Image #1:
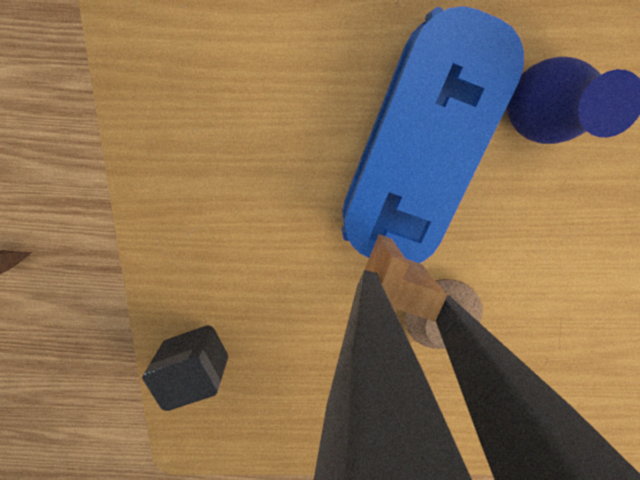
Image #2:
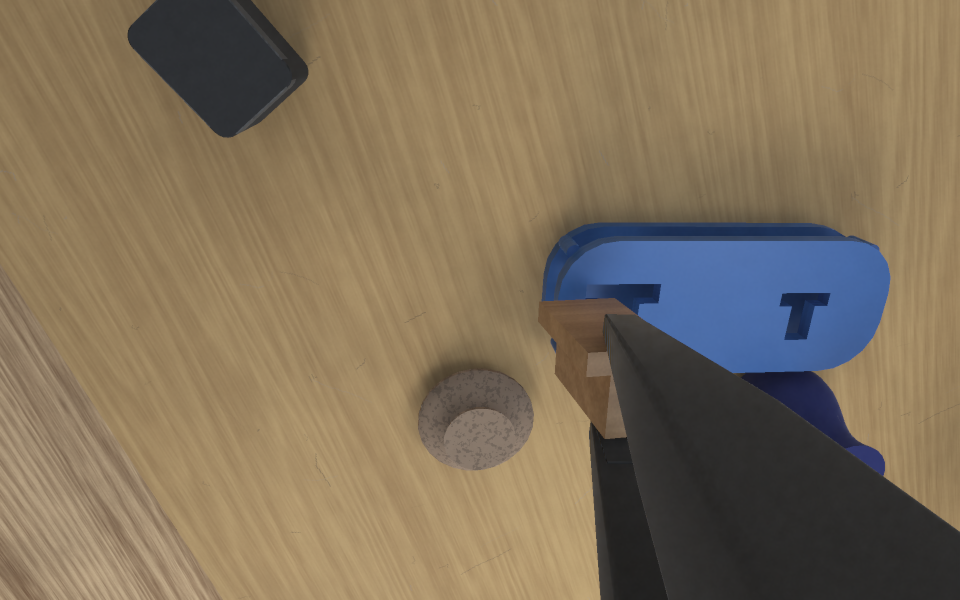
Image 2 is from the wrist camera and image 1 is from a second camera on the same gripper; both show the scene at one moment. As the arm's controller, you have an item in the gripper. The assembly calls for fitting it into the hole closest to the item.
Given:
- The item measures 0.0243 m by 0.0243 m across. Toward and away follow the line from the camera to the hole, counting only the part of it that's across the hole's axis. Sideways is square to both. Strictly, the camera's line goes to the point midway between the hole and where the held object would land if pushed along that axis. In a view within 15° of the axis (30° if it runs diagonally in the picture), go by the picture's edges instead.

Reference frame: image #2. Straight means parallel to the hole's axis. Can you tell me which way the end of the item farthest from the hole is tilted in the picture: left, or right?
Right
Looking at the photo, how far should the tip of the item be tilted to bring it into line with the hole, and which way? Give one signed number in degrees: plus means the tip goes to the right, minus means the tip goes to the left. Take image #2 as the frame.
6°
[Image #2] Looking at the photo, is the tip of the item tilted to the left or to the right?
To the left.
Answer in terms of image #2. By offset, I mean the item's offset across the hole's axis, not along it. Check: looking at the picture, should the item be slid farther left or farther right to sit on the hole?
Farther right
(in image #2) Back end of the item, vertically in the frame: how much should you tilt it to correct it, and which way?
3°, down
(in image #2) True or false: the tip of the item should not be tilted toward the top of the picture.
False
